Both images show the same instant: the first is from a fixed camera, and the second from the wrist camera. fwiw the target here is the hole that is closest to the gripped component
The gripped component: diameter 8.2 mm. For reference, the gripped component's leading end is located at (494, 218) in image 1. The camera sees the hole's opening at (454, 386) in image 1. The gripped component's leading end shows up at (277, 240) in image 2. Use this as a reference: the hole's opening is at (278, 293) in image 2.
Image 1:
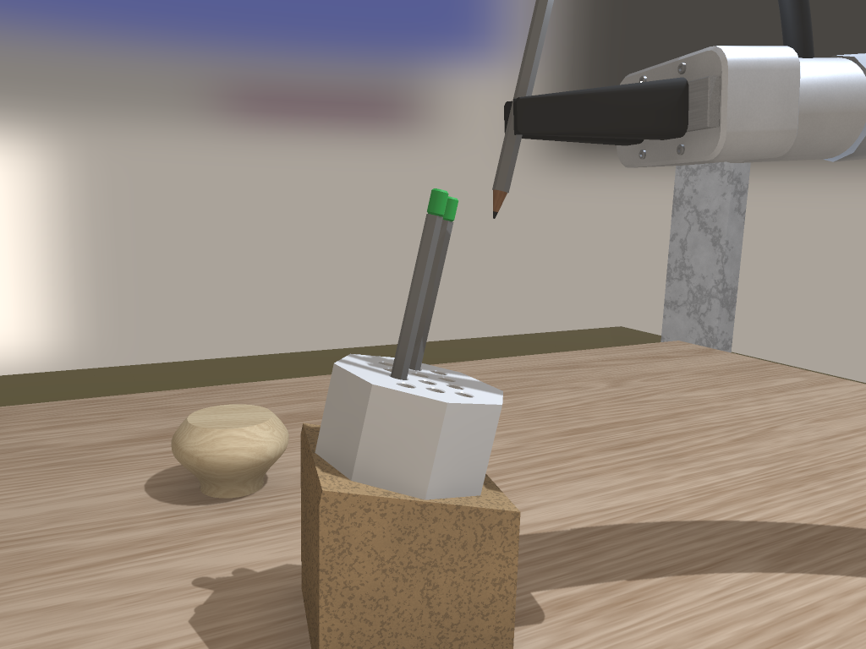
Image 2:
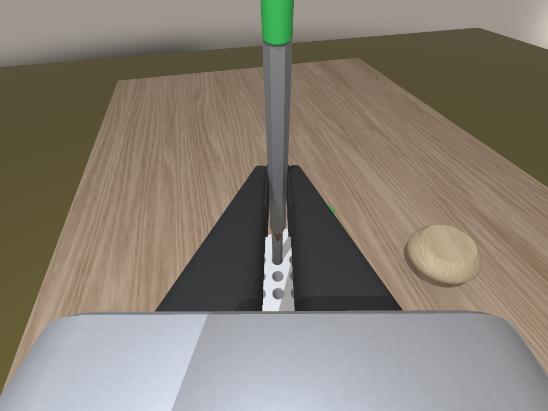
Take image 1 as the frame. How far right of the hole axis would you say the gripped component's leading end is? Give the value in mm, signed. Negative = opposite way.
0
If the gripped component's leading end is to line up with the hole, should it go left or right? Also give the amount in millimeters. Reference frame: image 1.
0 mm
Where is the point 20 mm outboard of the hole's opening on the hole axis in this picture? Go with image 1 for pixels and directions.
(463, 347)
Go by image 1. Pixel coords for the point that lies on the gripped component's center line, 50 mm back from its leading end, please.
(518, 114)
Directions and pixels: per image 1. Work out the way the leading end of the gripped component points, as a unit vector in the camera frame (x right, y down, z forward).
[-0.22, 0.97, 0.11]
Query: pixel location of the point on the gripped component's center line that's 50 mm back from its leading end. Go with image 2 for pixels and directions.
(277, 182)
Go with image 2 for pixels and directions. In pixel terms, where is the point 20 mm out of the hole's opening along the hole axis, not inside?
(278, 283)
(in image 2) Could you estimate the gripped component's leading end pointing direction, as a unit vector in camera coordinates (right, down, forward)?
[0.01, 0.59, 0.81]
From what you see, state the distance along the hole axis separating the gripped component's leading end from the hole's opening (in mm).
84 mm
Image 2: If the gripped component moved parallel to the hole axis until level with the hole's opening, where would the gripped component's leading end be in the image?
(278, 293)
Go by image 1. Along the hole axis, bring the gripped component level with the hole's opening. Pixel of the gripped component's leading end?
(454, 386)
